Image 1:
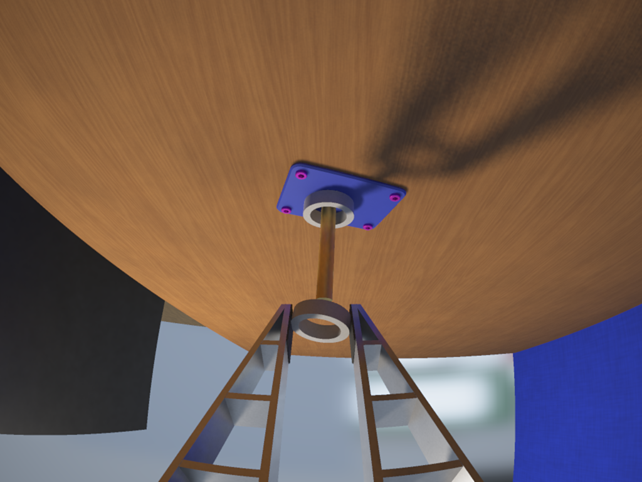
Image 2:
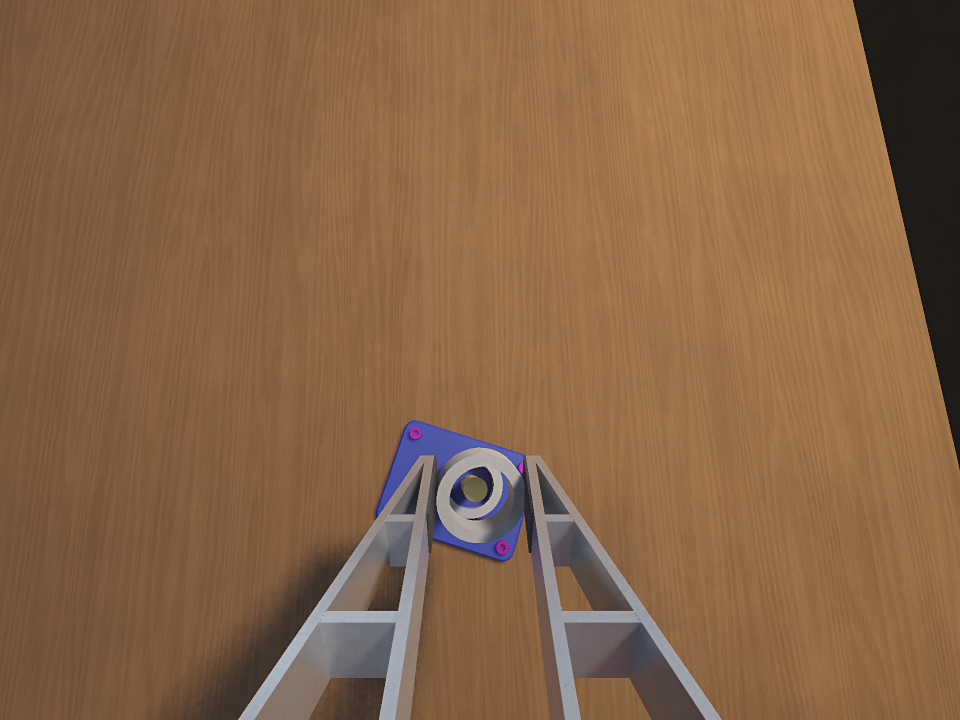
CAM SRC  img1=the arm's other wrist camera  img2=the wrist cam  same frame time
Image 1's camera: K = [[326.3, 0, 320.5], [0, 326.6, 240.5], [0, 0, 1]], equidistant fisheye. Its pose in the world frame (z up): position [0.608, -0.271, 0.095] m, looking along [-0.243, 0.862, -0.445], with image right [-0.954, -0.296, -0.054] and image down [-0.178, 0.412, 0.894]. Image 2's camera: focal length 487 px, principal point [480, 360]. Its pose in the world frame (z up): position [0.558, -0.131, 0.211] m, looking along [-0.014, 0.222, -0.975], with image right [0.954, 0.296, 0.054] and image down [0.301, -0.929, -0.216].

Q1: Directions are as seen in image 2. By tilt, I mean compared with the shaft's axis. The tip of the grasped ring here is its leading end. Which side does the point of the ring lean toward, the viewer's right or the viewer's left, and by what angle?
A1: The viewer's left, 6°

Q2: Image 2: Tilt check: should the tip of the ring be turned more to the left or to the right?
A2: right

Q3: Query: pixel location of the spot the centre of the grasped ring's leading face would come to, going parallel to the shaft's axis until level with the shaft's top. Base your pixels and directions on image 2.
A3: [476, 489]

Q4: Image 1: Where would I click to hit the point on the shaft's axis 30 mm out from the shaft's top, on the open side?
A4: [320, 366]

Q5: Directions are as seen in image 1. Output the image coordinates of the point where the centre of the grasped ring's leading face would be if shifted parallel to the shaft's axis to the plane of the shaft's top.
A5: [323, 300]

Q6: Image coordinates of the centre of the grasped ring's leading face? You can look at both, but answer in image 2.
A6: [477, 490]

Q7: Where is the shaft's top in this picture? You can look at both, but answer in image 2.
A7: [475, 489]

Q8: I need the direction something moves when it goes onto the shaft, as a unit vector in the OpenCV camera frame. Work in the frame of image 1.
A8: [0.05, -0.89, 0.45]

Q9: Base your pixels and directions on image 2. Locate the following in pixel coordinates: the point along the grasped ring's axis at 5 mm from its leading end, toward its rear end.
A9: [480, 495]

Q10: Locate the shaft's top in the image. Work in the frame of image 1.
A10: [324, 300]

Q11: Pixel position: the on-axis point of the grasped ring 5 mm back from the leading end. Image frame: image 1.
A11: [320, 324]

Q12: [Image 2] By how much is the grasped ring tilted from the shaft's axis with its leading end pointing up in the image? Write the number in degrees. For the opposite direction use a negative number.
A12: 17

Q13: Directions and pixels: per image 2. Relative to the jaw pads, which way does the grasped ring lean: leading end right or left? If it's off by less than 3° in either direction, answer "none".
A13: left

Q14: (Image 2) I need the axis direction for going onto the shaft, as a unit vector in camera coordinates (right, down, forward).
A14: [-0.05, 0.22, 0.97]

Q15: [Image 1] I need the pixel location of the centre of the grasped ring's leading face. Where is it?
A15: [322, 314]

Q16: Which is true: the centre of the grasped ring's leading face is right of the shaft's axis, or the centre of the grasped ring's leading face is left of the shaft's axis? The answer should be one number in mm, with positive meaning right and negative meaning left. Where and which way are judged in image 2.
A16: 0.4

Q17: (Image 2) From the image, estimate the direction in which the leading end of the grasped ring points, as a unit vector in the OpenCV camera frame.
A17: [-0.16, -0.07, 0.98]

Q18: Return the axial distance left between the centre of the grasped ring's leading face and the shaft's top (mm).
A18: 6.9 mm
